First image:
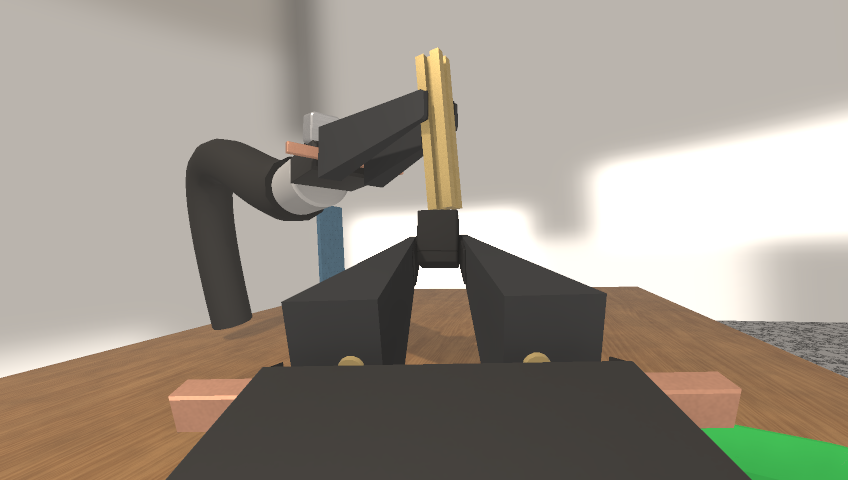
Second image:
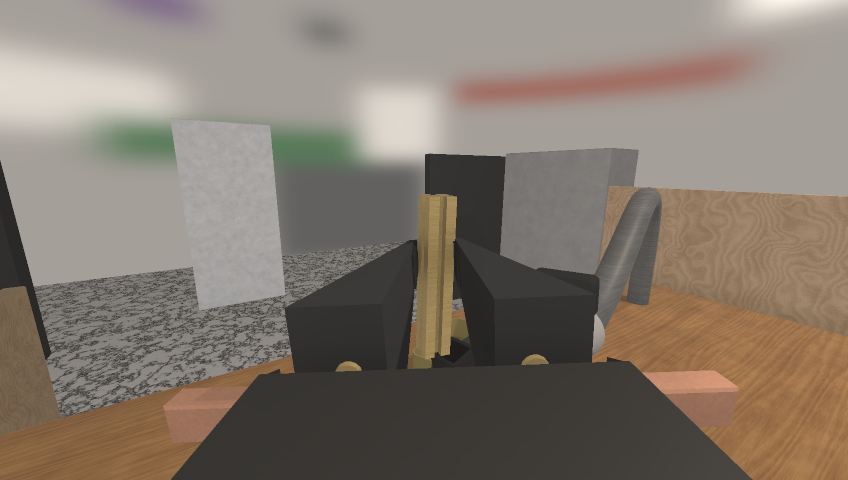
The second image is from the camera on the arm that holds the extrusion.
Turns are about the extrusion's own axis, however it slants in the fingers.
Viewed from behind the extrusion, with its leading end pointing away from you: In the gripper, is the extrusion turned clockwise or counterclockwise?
counterclockwise

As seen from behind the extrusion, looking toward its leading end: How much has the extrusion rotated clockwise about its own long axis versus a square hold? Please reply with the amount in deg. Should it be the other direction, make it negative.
-22

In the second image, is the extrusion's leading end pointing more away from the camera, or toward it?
away
